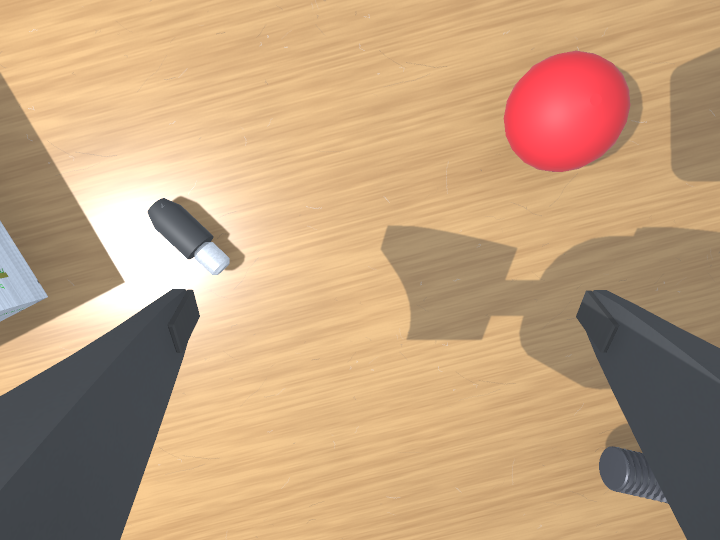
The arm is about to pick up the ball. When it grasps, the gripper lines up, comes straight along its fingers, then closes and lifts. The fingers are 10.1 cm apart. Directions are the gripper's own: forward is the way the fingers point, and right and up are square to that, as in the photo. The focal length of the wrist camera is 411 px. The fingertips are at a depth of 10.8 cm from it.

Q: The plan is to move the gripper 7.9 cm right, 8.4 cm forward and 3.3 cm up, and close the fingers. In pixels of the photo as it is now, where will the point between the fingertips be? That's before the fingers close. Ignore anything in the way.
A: (580, 105)

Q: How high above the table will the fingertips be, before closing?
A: 3.0 cm

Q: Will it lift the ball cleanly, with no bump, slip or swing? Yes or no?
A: Yes
